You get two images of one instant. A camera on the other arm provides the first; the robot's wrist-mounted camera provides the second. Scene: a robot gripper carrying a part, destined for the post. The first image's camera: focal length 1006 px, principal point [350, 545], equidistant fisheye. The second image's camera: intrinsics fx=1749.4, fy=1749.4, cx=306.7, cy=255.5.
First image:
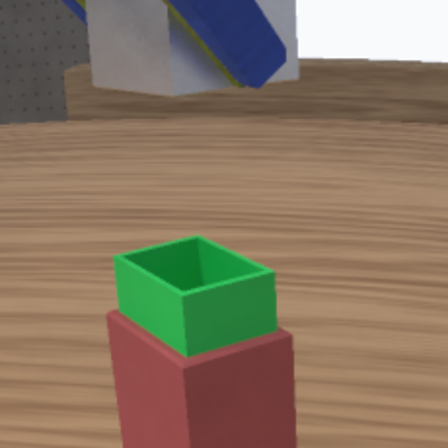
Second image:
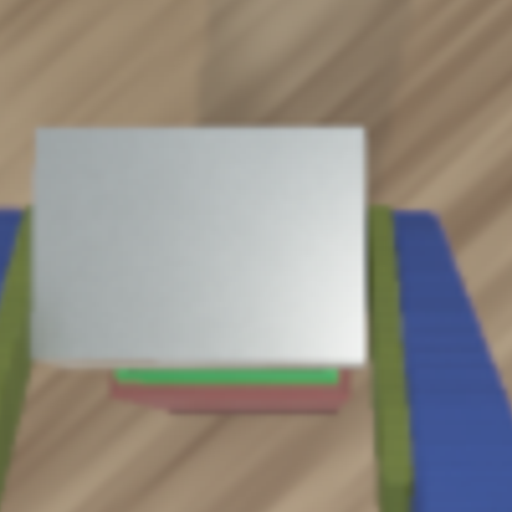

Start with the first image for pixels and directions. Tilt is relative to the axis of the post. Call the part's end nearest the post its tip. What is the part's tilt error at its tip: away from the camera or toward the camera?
The tip is off by 3° toward the camera.

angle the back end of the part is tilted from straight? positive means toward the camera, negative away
-3°

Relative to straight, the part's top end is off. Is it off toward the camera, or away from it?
away

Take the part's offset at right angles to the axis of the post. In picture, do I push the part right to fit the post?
No

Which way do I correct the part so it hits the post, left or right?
left

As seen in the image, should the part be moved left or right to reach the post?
Left
